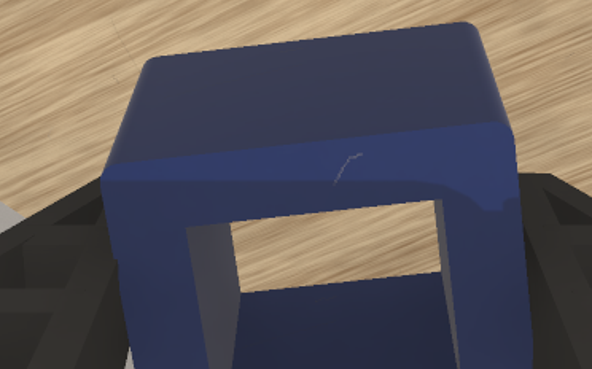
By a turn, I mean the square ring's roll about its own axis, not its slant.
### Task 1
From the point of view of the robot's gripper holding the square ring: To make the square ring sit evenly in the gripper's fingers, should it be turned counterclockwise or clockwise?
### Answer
clockwise

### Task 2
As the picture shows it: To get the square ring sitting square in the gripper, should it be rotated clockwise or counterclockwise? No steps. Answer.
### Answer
clockwise

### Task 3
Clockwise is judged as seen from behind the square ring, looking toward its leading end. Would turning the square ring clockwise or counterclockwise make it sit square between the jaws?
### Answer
clockwise

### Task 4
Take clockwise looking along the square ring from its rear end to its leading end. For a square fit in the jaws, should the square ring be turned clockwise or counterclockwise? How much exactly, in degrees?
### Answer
7° clockwise
